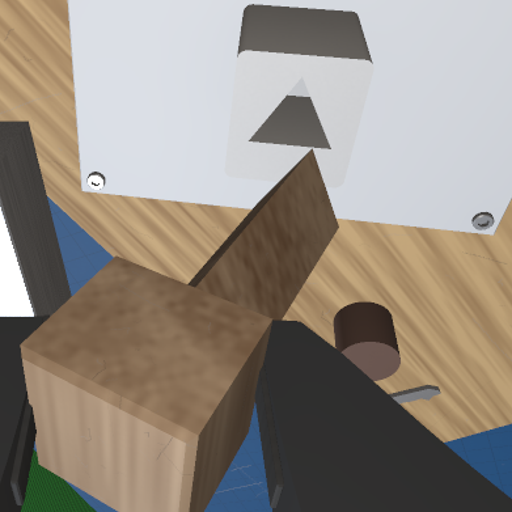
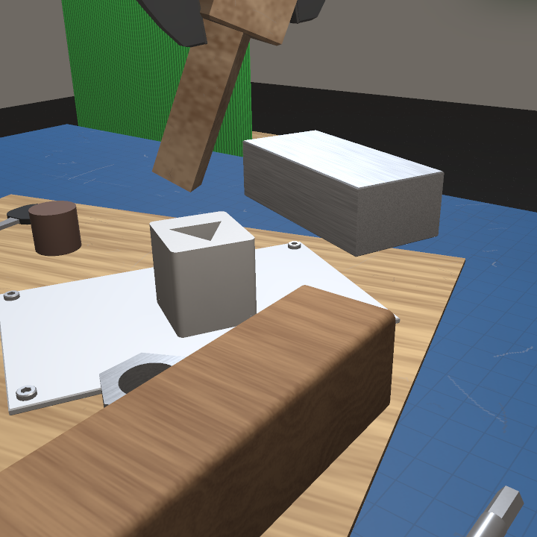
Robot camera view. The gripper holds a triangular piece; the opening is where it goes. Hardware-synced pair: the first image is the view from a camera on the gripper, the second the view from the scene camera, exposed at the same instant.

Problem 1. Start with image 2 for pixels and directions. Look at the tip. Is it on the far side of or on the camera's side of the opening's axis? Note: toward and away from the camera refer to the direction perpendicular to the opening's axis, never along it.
far side

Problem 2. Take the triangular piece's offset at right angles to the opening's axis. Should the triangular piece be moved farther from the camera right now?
No

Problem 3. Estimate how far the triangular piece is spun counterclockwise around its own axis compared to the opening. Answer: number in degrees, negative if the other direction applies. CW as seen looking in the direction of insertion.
0

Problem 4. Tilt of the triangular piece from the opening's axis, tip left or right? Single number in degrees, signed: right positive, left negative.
-22

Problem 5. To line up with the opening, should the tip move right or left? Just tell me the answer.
right

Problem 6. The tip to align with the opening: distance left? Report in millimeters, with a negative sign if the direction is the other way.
-5.4

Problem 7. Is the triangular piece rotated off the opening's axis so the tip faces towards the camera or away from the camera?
towards

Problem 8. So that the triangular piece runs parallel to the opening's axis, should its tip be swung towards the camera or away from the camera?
away

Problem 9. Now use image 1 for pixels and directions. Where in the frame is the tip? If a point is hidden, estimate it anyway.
x=302, y=193

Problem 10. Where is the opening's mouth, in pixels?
x=293, y=123

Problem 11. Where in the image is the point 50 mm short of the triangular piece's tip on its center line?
x=196, y=330

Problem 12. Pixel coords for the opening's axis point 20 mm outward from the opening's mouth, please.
x=295, y=169

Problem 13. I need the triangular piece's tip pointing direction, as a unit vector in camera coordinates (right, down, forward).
[0.51, -0.52, 0.69]

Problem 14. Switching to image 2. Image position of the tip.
x=181, y=182

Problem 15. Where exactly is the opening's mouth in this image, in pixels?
x=200, y=230

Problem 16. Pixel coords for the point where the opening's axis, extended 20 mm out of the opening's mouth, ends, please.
x=196, y=174

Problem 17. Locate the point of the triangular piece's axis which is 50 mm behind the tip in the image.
x=228, y=38

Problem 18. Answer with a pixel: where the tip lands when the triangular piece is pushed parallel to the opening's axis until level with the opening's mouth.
x=184, y=223

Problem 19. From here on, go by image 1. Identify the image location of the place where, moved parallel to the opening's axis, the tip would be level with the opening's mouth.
x=300, y=158
